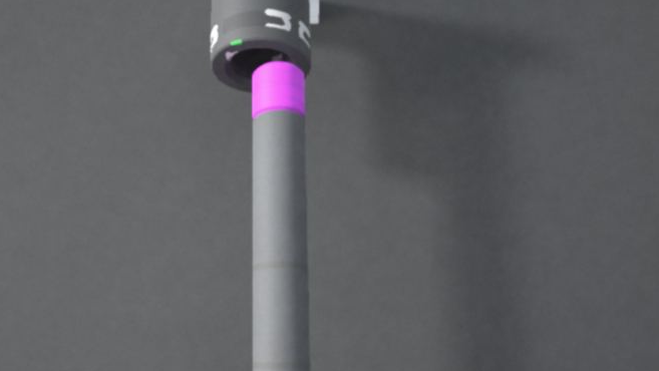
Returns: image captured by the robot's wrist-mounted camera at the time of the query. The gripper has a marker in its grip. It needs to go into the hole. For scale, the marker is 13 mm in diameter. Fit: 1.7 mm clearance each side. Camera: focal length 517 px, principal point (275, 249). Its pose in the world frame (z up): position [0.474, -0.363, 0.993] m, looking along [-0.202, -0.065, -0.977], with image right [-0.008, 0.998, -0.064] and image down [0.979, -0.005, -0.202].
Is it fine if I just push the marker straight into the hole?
Not yet. Shift the marker 4.5 mm to the left and 4.1 mm away from the viewer. Then push it straight in.
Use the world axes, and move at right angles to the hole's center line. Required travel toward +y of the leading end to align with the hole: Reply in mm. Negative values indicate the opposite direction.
-4.8
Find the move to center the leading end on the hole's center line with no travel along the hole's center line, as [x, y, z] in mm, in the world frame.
[0.1, -4.8, -3.8]
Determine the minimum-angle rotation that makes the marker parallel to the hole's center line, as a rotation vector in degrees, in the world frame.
[0, 0, 0]
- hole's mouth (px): (260, 69)
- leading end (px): (278, 73)
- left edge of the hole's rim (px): (230, 69)
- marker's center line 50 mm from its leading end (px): (280, 267)
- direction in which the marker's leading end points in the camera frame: [-0.01, -0.98, 0.20]
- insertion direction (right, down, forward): [-0.01, -0.98, 0.20]
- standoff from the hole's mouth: 3.8 mm
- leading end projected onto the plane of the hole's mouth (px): (278, 60)
